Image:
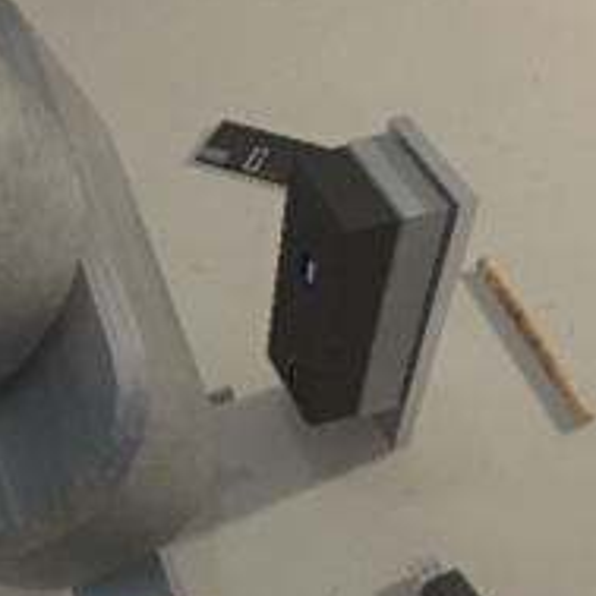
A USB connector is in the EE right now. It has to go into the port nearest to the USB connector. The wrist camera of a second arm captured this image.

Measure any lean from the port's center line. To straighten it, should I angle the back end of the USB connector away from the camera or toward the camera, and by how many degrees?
Toward the camera, 19 degrees

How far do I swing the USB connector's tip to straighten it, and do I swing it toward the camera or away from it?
19°, away from the camera

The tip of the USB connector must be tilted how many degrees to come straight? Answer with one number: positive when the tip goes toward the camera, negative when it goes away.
-19°
